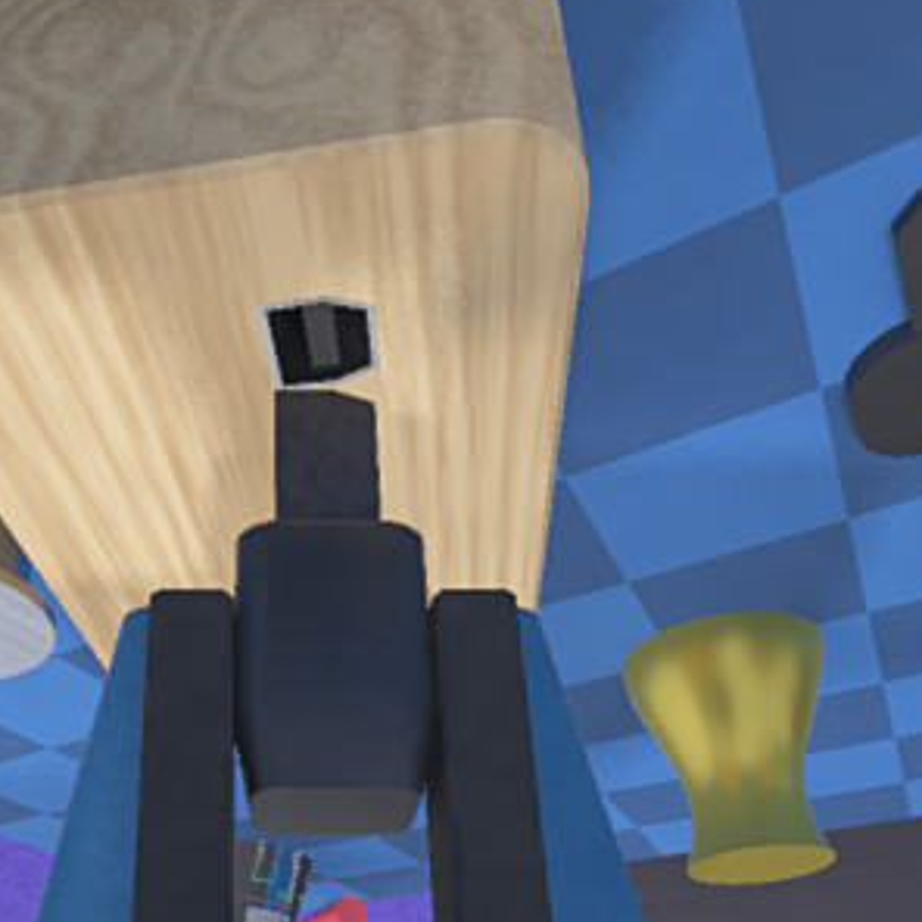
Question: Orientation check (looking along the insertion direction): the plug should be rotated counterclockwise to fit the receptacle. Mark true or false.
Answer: True
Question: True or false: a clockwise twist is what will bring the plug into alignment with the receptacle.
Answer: False
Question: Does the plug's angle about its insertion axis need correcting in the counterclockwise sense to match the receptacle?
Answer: Yes.
